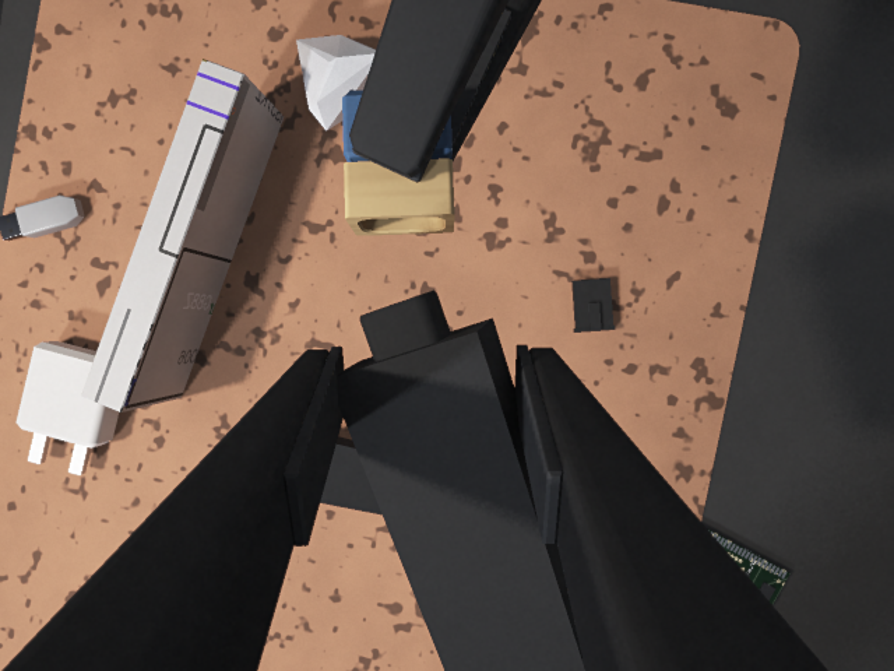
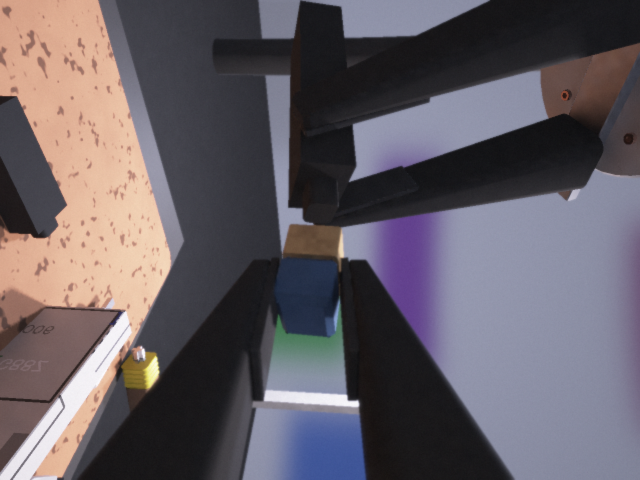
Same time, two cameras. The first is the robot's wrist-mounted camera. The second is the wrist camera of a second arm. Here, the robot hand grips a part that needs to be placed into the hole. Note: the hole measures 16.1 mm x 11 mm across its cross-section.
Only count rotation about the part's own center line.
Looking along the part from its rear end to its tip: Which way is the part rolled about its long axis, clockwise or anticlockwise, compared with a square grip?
Anticlockwise

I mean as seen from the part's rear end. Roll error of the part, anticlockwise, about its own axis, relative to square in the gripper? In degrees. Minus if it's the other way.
+14.7

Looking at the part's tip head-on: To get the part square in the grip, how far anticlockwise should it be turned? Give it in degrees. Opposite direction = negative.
+14.7

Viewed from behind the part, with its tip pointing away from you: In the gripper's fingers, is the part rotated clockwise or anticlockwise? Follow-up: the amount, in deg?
Anticlockwise, 14.7°
